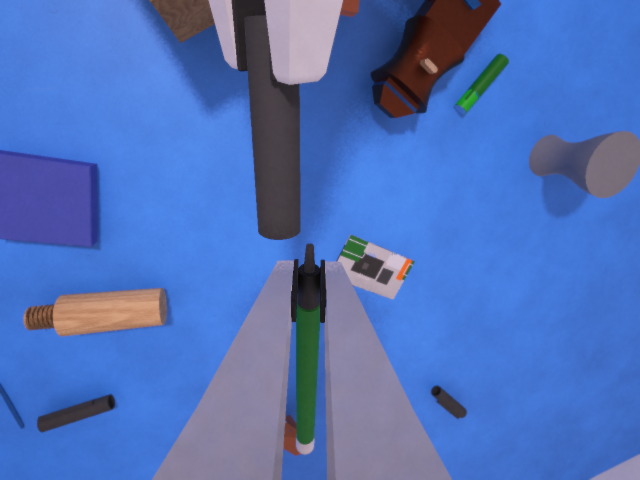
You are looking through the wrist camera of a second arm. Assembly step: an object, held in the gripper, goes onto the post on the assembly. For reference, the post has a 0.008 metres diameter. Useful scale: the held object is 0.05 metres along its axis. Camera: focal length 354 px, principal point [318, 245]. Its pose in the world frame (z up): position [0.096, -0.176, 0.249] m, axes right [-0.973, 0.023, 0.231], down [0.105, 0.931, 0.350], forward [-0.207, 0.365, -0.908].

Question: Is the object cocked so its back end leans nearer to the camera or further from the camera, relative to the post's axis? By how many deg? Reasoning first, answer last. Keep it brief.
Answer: If it were straight, the object would be seen about 57° from end-on
It's seen about 66° from end-on
Its back end leans 66 - 57 = 9° further from the camera, so its leading end points nearer to the camera
Final answer: Further, 9 degrees
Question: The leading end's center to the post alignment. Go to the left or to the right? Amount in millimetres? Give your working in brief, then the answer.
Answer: Leading end at [279, 231], post at [309, 245]
Gap along the axis ≈ 10.4 mm
Pushed straight on, it lands at [280, 260]
Its miss has a component of 29.4 px to the left
Scale that way ≈ 3.27 px/mm
Offset = 29.4 / 3.27 = 9.0 mm
Final answer: Right, 9.0 mm
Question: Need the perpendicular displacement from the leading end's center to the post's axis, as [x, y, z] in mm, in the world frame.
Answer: [-10.2, -1.5, -6.0]
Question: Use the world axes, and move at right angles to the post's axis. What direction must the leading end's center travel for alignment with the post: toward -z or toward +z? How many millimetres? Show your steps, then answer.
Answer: Move to the right ≈ 9.0 mm, along [-0.98, 0.04, 0.17]
Move further from the camera ≈ 7.9 mm, along [-0.18, -0.24, -0.96]
z: 9.0 × 0.17 + 7.9 × -0.96 = -6.1 mm
Final answer: -z, 6.1 mm
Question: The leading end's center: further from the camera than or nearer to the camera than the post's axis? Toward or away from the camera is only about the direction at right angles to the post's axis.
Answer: Nearer
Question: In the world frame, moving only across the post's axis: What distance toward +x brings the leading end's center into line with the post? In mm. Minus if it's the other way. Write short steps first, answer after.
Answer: Move to the right ≈ 9.0 mm, along [-0.98, 0.04, 0.17]
Move further from the camera ≈ 7.9 mm, along [-0.18, -0.24, -0.96]
x: 9.0 × -0.98 + 7.9 × -0.18 = -10.2 mm
Final answer: -10.2
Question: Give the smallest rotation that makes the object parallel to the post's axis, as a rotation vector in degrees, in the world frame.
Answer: [-8, 0, 1]
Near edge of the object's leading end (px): [278, 240]
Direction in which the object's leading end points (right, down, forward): [-0.02, 0.89, 0.45]
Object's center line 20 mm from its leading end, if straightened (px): [277, 163]
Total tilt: 8 degrees
